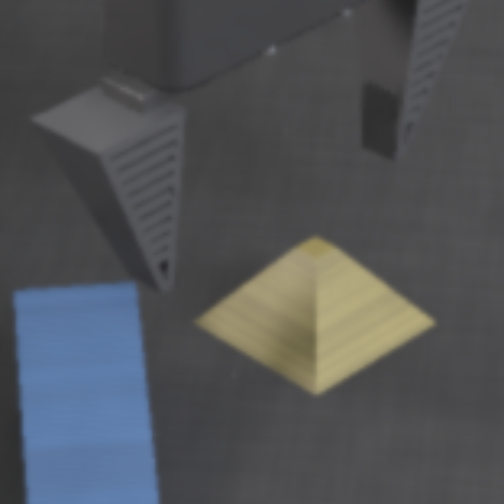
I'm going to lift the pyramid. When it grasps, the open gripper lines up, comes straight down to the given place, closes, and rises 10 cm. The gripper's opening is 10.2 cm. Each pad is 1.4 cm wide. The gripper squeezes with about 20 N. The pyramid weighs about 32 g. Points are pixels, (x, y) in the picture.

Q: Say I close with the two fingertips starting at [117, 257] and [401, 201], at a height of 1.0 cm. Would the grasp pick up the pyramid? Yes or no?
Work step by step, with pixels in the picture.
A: Way in: clear.
Between the pads: nothing. They close 1.2 cm to the side of it.
Answer: No
